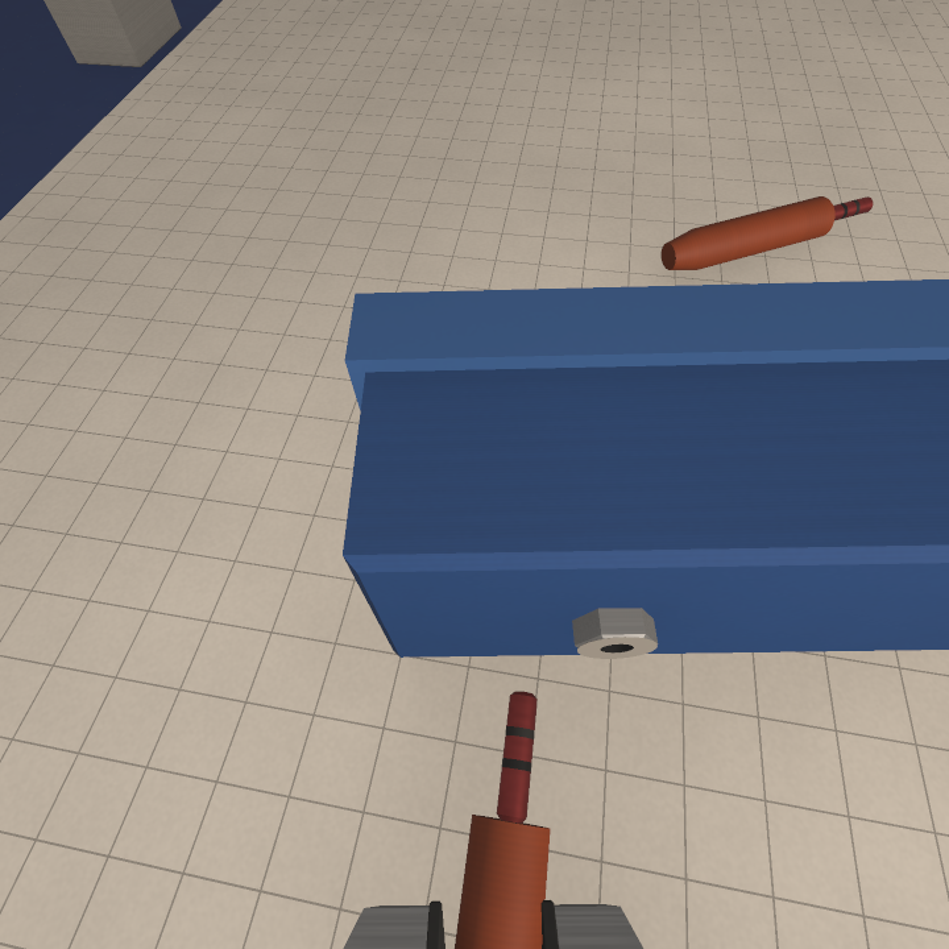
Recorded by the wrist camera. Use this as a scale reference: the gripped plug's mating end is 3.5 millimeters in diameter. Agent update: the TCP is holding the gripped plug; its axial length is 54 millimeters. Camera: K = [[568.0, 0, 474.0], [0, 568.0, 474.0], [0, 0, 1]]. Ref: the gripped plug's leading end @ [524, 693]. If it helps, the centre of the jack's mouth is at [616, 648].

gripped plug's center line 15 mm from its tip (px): [509, 831]
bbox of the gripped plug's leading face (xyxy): [514, 691, 533, 695]
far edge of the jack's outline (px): [616, 652]
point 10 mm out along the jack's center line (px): [629, 740]
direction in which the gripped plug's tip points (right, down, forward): [0.15, -0.86, 0.49]
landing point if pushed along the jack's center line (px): [522, 665]
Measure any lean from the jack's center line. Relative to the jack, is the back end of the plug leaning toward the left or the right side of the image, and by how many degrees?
Toward the left side, 9.4 degrees
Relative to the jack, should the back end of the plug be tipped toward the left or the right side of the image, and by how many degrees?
Toward the right side, 9.4 degrees
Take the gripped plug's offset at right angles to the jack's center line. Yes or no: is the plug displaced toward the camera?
No
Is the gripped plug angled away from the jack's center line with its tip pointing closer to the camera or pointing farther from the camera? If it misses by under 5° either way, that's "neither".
neither
